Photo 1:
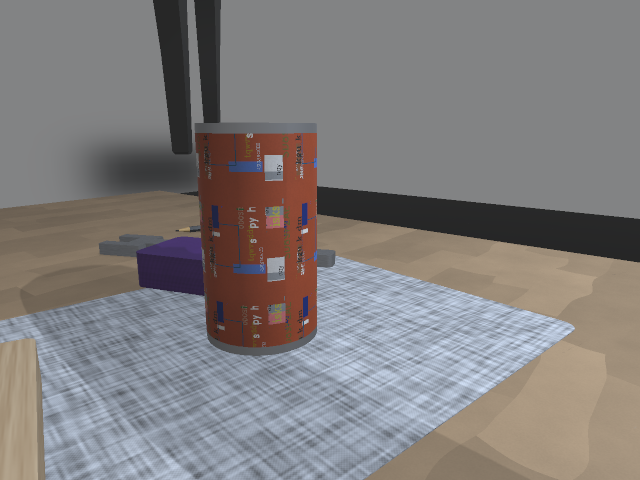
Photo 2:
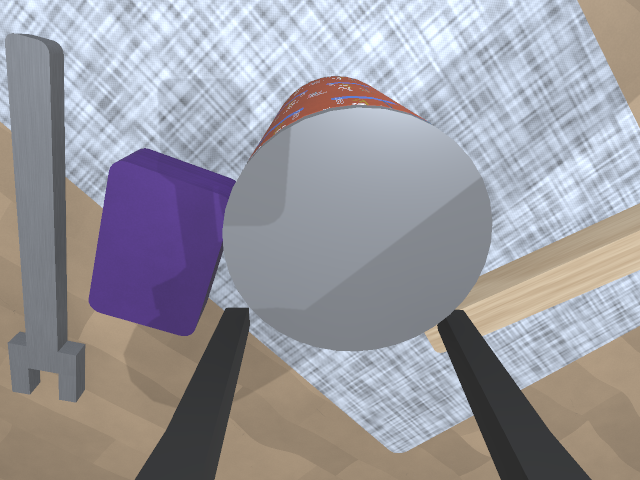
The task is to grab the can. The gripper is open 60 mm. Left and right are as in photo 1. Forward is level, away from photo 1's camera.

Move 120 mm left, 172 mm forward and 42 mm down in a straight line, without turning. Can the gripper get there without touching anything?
Yes.
